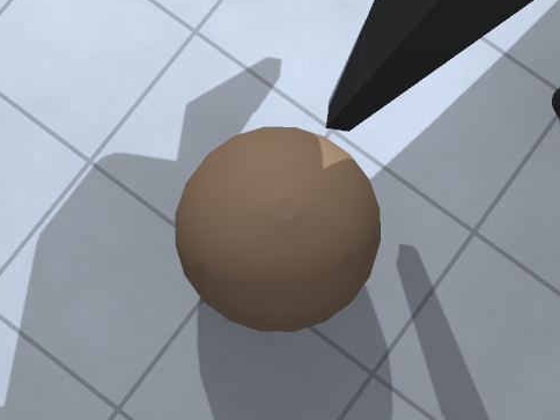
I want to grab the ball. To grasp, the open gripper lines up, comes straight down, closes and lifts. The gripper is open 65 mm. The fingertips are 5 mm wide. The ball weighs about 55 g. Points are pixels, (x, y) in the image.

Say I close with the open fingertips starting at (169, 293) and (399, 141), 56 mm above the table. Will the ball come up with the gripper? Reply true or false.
false
